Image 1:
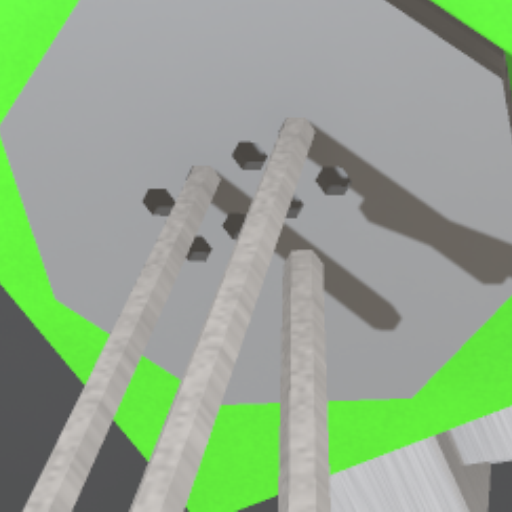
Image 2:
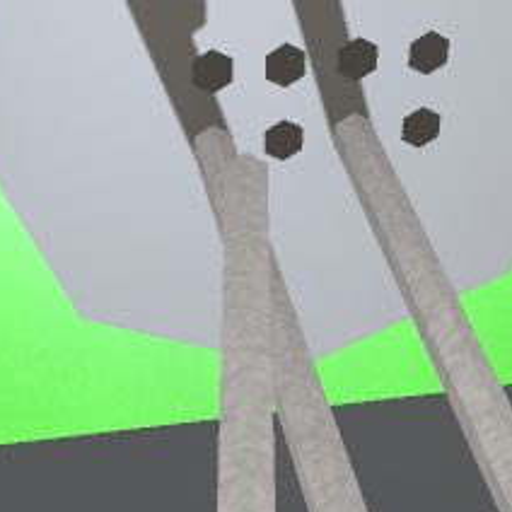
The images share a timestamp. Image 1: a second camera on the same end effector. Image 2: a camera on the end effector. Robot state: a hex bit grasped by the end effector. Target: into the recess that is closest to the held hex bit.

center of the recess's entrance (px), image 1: (333, 181)
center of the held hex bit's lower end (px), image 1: (302, 263)
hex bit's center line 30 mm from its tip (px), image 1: (304, 471)
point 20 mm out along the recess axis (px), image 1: (301, 287)
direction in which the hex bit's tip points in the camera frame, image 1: [0.00, -0.33, 0.94]
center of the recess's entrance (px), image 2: (212, 71)
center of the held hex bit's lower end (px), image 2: (246, 173)
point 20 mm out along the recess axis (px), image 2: (253, 184)
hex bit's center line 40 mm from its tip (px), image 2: (246, 458)
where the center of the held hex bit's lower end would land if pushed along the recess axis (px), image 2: (212, 80)
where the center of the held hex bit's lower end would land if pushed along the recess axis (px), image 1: (329, 175)
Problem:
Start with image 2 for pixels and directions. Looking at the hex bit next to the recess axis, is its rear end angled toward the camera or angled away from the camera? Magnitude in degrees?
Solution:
toward, 7°
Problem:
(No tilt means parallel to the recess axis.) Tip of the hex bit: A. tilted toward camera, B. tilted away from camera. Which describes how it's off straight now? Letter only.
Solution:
B
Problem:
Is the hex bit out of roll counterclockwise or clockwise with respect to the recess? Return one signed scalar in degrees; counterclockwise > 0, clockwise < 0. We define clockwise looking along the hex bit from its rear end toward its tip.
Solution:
0
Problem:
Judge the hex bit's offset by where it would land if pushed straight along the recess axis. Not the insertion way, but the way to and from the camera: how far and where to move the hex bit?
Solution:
0.8 mm closer to the camera
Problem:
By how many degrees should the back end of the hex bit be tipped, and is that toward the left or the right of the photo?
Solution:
9°, toward the right.
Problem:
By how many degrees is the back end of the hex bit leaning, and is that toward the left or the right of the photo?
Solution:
9°, toward the left.
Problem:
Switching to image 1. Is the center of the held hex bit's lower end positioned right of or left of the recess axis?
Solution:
left
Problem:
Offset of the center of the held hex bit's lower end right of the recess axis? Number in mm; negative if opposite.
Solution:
-0.6
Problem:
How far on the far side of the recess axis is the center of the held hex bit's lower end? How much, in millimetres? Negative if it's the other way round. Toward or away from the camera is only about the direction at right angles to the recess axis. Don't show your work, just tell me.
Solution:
-0.5
